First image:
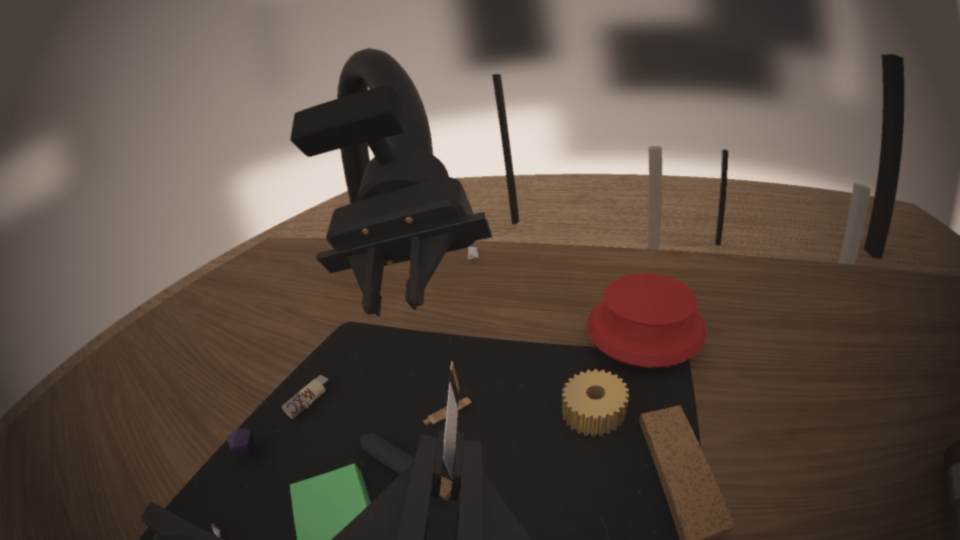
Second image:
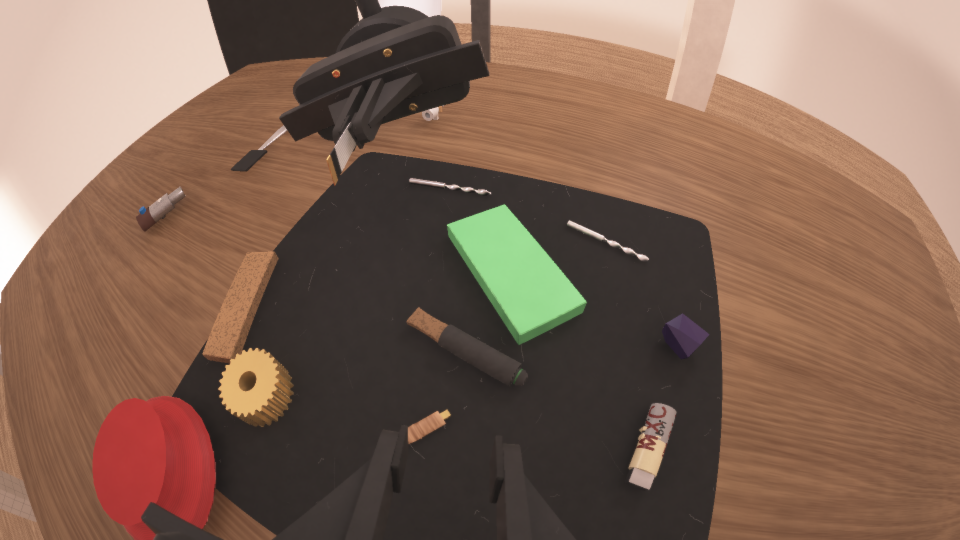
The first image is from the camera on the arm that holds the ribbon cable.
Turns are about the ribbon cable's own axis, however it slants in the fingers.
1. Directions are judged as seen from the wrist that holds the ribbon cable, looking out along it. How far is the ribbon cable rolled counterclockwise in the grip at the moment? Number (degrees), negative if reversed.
15
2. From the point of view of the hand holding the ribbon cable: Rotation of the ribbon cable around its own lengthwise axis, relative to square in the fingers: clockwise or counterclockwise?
Counterclockwise
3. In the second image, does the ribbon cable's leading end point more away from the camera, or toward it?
Toward
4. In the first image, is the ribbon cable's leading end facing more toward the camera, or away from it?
Away
